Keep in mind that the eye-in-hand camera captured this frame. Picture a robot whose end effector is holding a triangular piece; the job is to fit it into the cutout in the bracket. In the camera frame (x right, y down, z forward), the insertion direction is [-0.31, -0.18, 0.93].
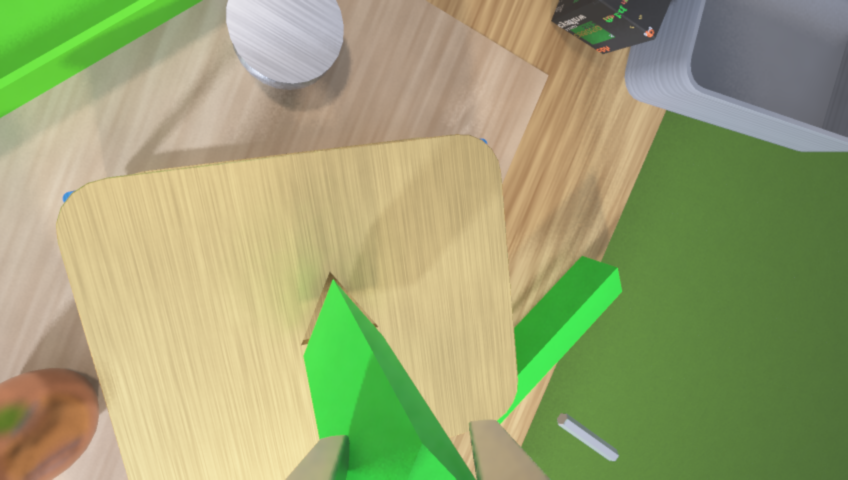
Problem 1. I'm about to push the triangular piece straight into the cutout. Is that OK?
Yes. It's lined up and straight, so push it straight in.
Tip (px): (340, 323)
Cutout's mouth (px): (337, 314)
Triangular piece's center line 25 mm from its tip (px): (352, 350)
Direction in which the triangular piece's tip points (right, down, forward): [-0.32, -0.17, 0.93]
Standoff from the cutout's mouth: 10.1 mm
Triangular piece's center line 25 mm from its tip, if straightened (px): (352, 350)
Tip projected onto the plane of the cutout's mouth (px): (336, 315)
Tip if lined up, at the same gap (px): (341, 323)
